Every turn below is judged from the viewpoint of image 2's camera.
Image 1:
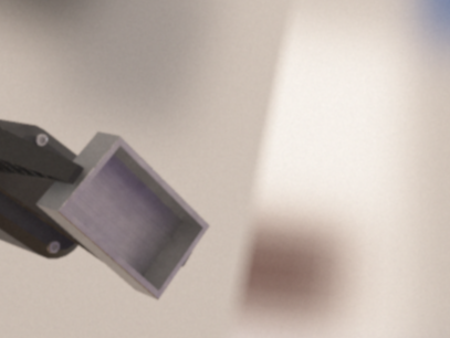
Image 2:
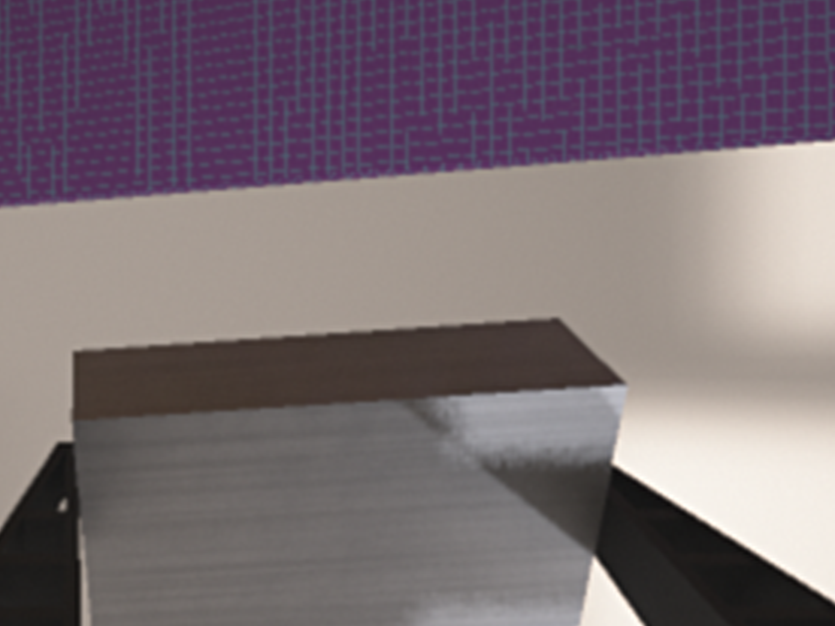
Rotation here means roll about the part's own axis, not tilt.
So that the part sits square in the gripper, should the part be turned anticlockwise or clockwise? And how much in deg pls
clockwise, 4.6°
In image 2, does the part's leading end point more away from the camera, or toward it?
away
